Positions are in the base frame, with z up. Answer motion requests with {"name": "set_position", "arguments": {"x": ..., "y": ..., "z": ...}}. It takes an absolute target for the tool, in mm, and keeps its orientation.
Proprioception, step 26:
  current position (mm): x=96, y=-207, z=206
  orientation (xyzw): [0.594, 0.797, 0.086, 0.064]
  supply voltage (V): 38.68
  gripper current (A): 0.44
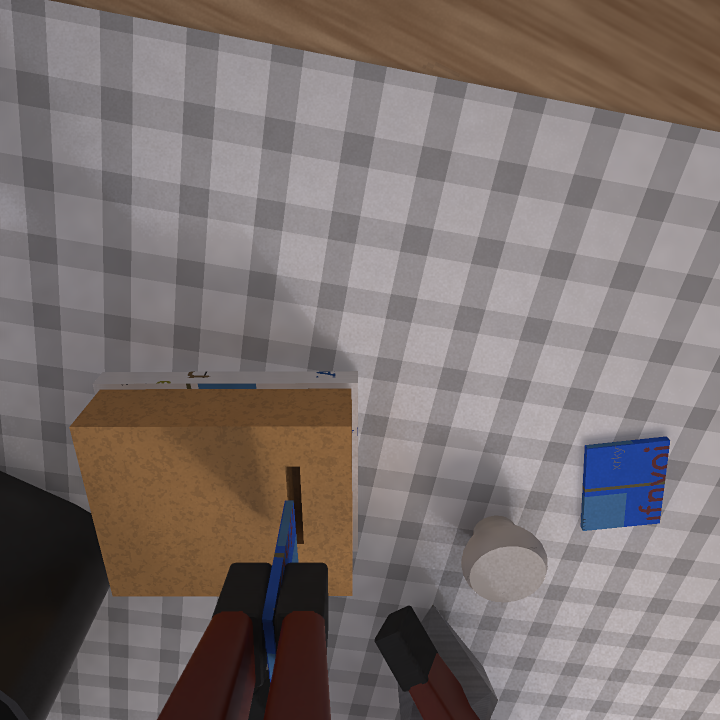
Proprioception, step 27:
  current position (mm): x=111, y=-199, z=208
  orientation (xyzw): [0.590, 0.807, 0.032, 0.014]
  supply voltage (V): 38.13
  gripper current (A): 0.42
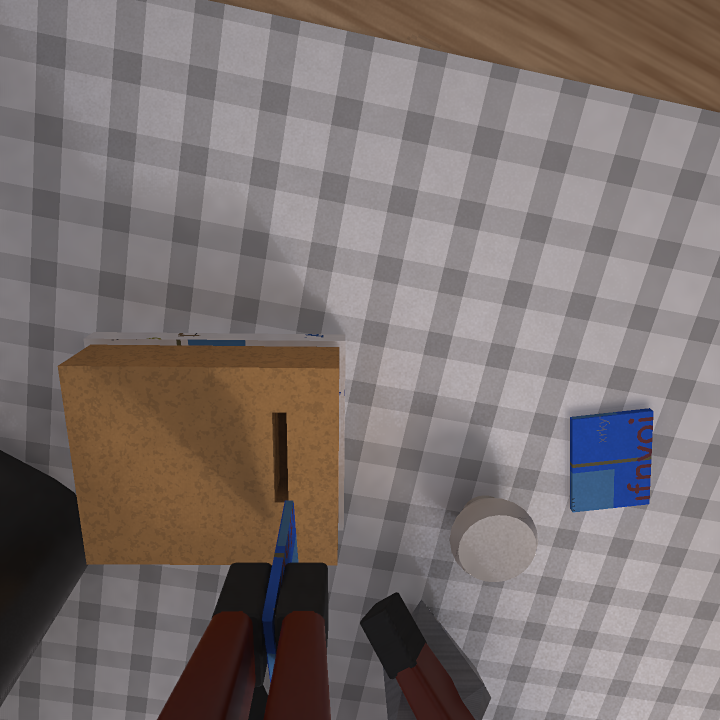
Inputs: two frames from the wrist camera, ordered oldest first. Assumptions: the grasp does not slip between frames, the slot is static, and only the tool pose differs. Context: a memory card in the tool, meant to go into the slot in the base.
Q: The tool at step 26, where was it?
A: x=96, y=-207, z=206

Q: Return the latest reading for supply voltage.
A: 38.13 V
